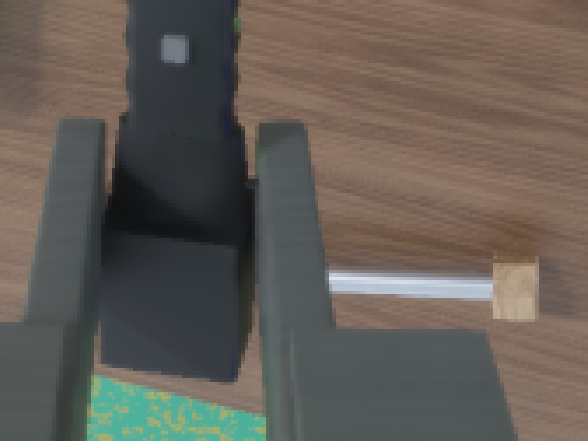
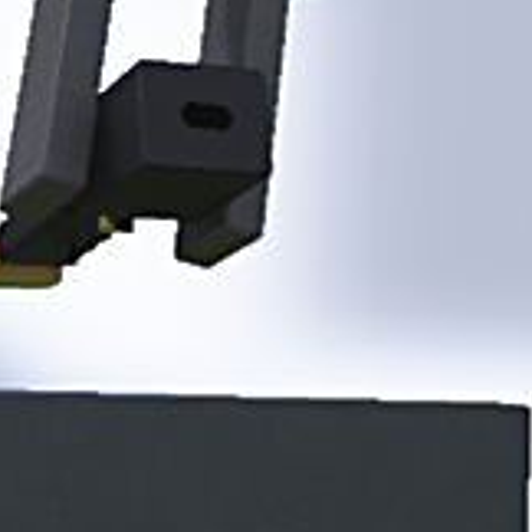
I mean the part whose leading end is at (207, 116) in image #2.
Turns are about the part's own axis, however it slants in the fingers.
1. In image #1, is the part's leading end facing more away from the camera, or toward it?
away

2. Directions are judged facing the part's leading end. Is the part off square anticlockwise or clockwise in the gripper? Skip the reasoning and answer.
anticlockwise

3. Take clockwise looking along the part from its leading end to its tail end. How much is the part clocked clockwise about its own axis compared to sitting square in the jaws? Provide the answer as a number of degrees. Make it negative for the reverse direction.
-12

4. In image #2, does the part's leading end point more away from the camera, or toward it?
toward

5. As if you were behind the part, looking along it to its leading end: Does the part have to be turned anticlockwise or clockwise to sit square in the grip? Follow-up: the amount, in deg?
12° anticlockwise

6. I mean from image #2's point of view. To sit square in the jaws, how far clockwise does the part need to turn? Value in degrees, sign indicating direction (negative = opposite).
12
